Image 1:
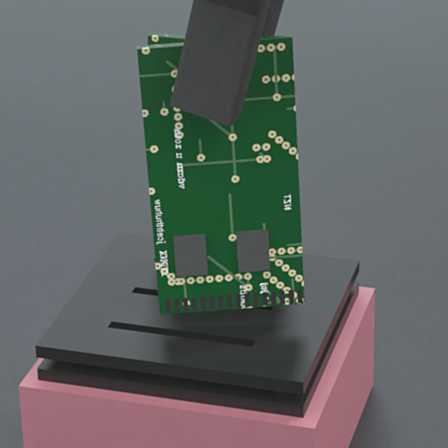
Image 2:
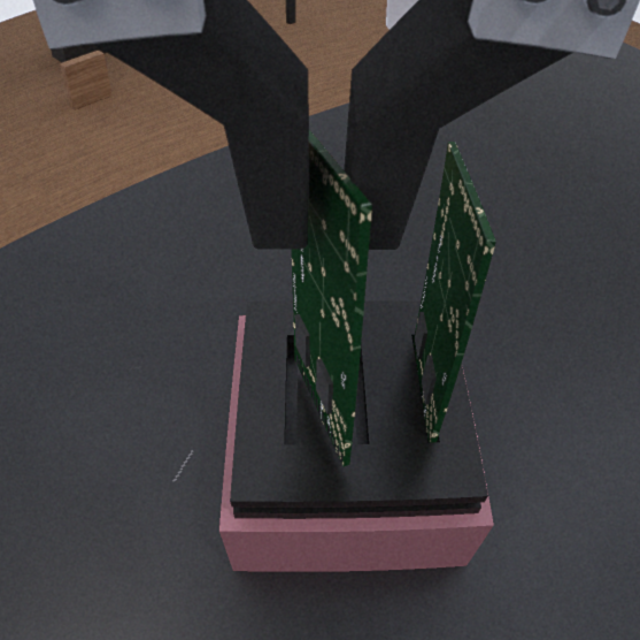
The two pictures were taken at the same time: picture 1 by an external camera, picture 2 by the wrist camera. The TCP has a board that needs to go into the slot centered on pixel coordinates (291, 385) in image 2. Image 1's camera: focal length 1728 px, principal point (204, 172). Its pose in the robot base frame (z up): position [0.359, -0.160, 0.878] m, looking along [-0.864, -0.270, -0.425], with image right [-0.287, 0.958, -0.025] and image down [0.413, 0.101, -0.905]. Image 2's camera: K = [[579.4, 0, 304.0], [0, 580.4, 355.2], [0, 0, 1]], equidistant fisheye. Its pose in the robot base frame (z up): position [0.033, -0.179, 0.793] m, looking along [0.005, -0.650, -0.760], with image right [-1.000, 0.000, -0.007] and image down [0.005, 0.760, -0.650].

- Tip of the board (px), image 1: (232, 308)
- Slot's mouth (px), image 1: (180, 333)
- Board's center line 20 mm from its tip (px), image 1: (227, 229)
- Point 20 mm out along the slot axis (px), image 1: (178, 255)
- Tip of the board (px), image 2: (320, 409)
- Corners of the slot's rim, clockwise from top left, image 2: (287, 335), (297, 334), (296, 444), (284, 444)
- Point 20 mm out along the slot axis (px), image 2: (289, 330)
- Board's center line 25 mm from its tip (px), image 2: (321, 332)
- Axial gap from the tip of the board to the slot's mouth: 4.3 mm
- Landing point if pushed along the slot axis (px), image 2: (320, 419)
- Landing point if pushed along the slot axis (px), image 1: (232, 324)
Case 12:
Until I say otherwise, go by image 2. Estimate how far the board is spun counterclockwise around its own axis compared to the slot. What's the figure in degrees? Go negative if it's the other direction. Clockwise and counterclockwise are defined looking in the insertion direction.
19
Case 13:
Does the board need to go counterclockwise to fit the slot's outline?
No
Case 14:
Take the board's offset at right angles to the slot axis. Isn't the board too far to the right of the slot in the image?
Yes
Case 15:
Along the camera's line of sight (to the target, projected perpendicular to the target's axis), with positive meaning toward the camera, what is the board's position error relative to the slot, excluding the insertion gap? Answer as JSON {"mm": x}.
{"mm": 10.2}
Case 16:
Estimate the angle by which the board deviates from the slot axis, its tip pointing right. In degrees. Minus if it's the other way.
0
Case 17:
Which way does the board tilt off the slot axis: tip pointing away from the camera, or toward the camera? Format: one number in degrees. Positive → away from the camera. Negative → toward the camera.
-2
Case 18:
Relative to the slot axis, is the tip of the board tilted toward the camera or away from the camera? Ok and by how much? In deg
Toward, 2°
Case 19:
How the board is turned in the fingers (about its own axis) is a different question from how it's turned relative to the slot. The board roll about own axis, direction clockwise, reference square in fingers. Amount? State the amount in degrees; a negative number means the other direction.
-19
